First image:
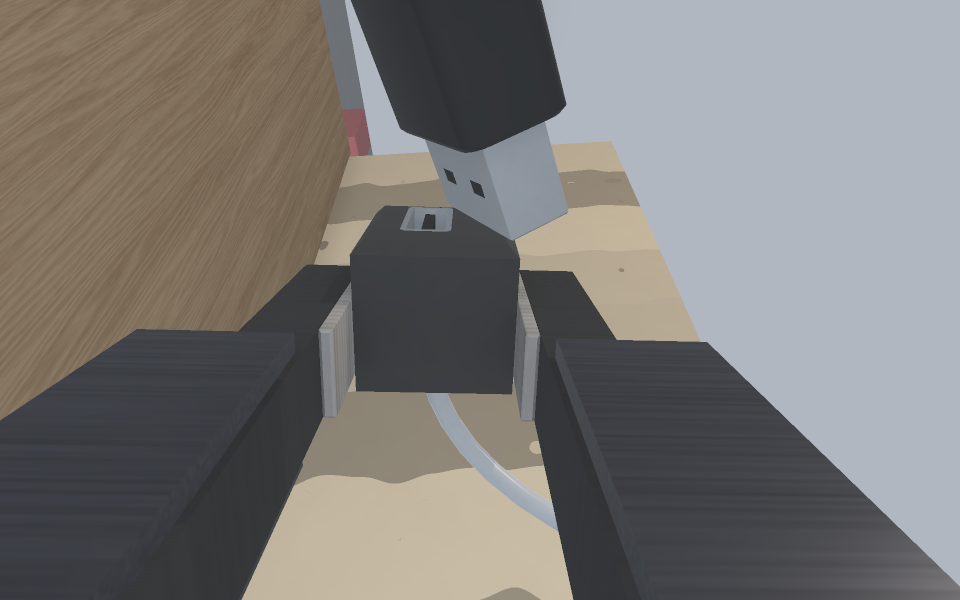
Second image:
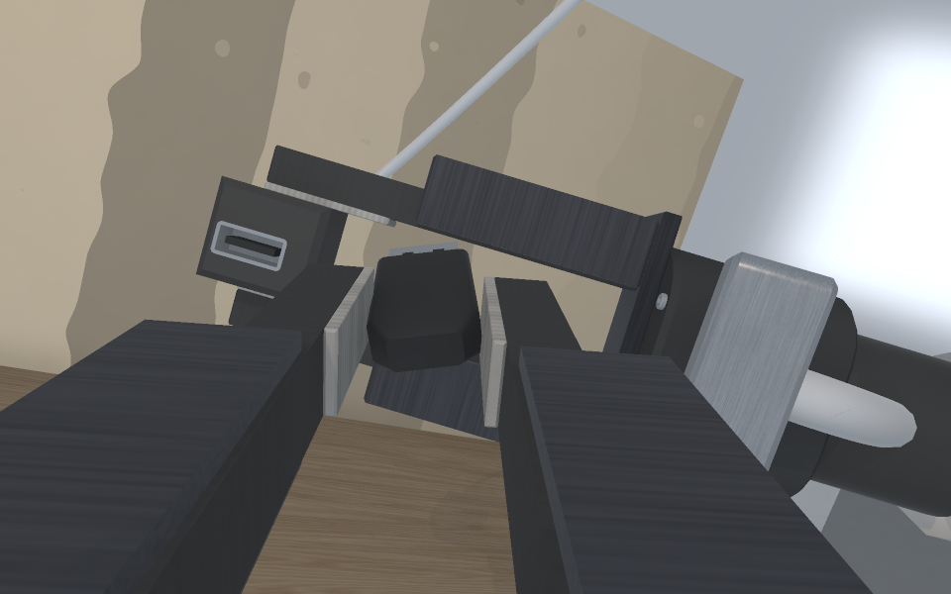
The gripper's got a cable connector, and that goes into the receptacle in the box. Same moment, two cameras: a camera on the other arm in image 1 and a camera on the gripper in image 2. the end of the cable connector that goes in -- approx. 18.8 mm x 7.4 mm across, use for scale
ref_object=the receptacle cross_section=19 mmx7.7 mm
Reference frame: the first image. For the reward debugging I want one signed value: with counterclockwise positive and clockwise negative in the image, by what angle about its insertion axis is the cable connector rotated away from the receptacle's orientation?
23°

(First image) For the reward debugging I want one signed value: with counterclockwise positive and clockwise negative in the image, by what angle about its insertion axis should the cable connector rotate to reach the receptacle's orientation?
-23°

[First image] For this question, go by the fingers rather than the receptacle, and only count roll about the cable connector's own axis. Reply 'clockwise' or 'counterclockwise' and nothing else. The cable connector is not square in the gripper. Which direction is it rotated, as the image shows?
counterclockwise

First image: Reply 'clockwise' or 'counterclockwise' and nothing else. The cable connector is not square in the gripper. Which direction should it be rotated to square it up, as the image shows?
clockwise

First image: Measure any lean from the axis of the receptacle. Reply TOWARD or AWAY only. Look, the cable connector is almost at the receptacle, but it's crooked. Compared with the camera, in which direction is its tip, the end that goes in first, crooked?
AWAY

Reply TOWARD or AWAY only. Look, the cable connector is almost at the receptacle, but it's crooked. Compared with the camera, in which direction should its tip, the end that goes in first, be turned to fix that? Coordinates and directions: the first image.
TOWARD

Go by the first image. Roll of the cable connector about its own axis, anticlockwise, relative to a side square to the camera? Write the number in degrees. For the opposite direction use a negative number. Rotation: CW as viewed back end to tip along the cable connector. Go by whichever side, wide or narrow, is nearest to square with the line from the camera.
21

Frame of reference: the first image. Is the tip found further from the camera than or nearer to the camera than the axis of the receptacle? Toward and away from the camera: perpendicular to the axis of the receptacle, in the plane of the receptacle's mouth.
Nearer

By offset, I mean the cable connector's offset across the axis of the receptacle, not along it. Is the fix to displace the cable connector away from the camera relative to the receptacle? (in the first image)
Yes

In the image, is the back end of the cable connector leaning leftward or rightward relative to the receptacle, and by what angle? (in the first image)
Leftward, 20°

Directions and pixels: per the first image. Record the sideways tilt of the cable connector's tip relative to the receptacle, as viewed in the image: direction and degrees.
Right, 20°
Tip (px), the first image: [503, 209]
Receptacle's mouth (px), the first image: [428, 218]
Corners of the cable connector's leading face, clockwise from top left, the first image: [448, 205], [496, 183], [569, 213], [512, 242]
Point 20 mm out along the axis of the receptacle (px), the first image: [428, 119]
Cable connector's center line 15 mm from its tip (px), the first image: [464, 86]
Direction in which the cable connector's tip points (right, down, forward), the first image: [0.31, 0.82, 0.48]
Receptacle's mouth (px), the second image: [248, 246]
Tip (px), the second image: [424, 257]
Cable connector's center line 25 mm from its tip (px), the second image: [425, 296]
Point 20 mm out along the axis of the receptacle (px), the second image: [222, 245]
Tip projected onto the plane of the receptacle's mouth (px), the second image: [427, 256]
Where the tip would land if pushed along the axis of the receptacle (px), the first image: [498, 312]
